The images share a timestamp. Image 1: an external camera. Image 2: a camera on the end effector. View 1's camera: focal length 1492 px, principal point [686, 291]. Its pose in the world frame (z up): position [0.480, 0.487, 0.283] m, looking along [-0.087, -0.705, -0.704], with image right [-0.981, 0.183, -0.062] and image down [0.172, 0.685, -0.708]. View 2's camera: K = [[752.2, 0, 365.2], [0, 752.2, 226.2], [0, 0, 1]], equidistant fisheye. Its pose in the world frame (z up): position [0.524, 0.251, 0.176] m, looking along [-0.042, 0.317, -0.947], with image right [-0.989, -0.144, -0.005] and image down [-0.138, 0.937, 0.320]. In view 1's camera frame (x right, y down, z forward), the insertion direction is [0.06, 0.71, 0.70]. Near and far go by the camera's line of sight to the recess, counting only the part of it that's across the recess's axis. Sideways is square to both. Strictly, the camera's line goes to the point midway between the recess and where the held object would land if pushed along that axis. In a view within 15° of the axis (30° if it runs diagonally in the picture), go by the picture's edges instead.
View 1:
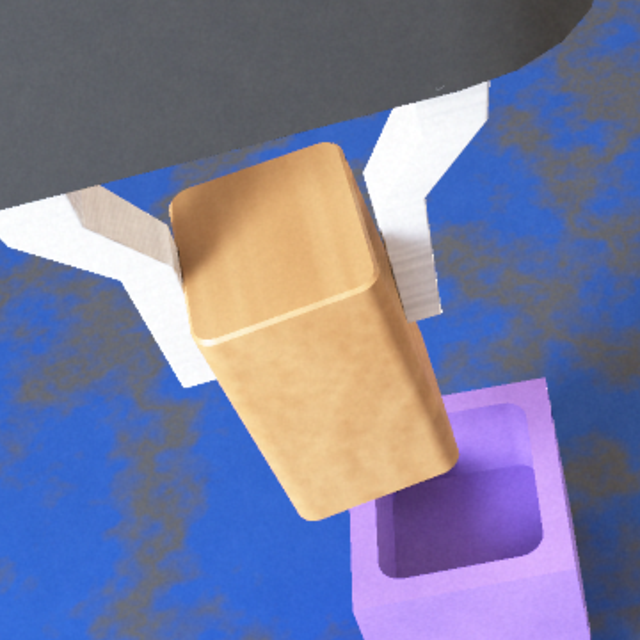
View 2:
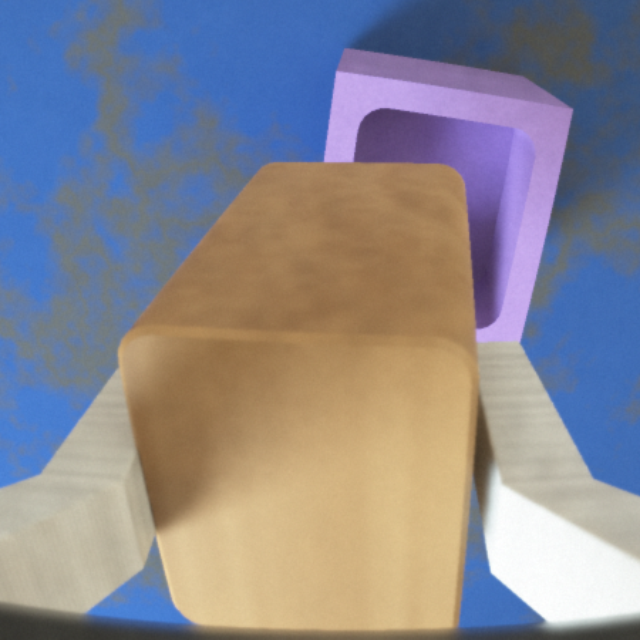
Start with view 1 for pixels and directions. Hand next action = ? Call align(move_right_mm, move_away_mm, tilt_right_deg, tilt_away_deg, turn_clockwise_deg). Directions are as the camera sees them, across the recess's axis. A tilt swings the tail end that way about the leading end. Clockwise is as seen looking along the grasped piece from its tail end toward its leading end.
align(13.1, 0.2, 6, 2, 9)
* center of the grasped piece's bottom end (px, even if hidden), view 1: [363, 420]
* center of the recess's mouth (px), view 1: [455, 486]
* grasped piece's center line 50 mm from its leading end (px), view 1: [270, 238]
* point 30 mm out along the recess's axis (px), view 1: [427, 388]
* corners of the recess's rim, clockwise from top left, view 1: [371, 426], [524, 399], [545, 551], [378, 583]
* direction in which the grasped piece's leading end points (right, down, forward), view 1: [0.14, 0.66, 0.74]
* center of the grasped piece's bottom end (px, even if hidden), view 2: [360, 284]
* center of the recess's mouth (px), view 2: [433, 224]
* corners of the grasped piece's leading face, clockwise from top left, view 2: [256, 164], [461, 167], [453, 391], [273, 384]
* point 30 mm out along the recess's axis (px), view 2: [449, 290]
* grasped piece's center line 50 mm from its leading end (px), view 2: [301, 511]
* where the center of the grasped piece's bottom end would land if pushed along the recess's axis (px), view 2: [361, 226]
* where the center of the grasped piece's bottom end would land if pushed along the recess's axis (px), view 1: [392, 507]
